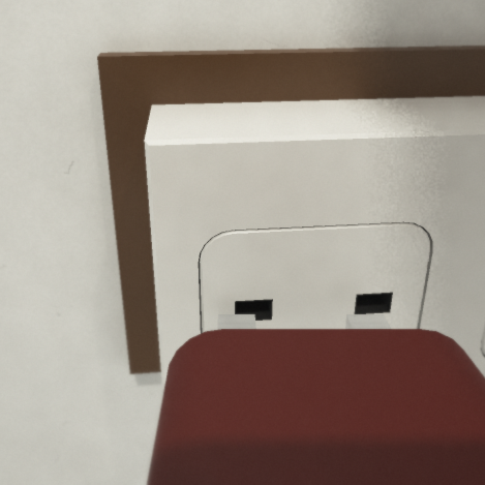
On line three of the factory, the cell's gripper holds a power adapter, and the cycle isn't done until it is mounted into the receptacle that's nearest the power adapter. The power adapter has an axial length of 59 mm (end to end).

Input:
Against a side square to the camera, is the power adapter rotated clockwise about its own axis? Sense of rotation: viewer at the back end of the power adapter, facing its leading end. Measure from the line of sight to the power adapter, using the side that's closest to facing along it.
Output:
Yes
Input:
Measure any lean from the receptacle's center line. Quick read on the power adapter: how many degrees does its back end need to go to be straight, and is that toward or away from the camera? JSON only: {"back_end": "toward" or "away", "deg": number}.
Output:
{"back_end": "away", "deg": 9}
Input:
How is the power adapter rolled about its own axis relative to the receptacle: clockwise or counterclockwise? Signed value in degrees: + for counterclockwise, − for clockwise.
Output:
-1
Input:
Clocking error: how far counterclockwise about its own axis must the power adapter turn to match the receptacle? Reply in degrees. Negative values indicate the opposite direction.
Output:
1
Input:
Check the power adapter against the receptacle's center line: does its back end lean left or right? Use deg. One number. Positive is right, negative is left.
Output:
-2
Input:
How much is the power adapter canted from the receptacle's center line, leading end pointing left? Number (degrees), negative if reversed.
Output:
-2
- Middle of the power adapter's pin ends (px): (299,323)
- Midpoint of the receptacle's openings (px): (314,307)
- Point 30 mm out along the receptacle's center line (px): (371,454)
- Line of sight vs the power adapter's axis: 32°
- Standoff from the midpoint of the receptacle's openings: 3.8 mm
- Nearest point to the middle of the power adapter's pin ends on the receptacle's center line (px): (319,320)
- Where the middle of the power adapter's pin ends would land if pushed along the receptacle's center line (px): (295,309)
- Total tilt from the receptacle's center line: 9°
